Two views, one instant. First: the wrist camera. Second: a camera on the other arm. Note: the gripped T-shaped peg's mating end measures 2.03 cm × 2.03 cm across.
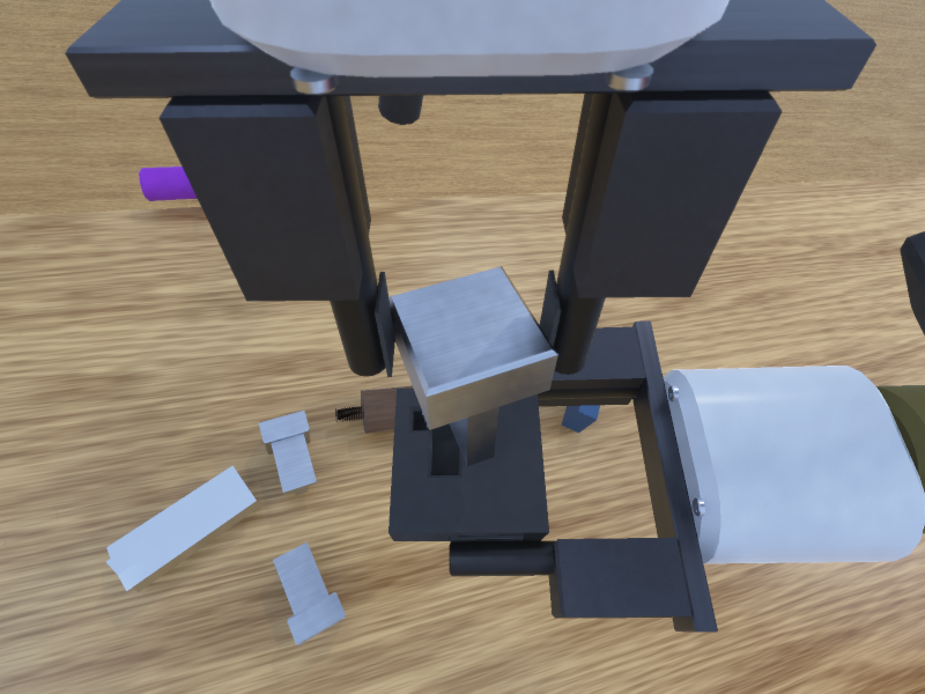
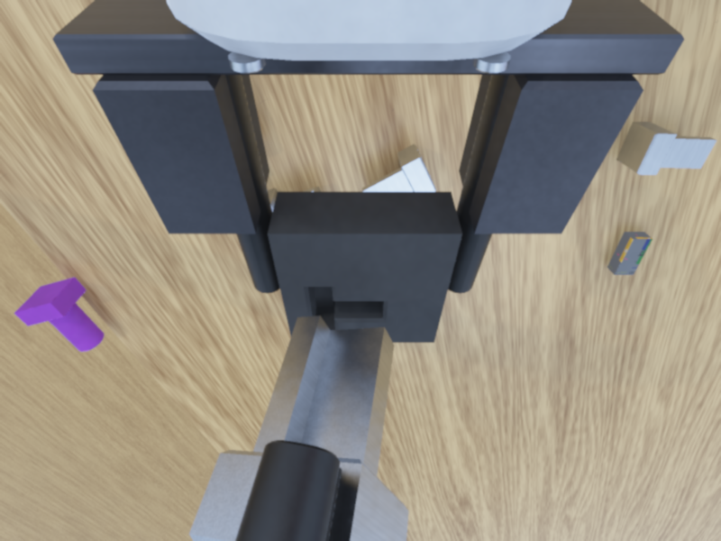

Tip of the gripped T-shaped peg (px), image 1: [467, 431]
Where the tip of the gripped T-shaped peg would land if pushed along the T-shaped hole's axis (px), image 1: [465, 445]
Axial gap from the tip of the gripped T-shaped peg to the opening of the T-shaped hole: 13 mm
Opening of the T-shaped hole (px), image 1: [444, 441]

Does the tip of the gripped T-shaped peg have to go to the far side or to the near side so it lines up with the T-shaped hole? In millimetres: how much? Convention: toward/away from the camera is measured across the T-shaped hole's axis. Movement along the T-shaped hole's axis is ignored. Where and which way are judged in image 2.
6 mm to the far side

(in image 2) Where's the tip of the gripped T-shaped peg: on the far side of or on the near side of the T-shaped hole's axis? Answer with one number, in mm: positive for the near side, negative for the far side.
6

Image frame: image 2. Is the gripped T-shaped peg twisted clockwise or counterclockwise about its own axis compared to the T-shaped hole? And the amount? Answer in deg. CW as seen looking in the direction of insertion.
20° counterclockwise

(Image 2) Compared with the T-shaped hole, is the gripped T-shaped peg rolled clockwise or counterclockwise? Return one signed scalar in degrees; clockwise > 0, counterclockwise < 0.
-20
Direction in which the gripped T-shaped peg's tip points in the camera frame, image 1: [0.01, 0.62, 0.78]

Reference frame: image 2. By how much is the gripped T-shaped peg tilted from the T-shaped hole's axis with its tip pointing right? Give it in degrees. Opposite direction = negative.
10
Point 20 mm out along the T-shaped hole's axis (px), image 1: [444, 417]
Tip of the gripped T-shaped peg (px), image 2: [350, 338]
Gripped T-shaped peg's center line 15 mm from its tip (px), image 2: [338, 395]
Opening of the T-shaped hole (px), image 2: [347, 312]
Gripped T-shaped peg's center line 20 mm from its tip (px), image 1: [467, 392]
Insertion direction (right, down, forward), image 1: [-0.02, 0.48, 0.88]
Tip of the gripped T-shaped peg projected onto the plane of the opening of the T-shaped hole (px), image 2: [351, 298]

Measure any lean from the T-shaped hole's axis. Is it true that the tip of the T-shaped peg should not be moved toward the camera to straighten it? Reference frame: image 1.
Yes
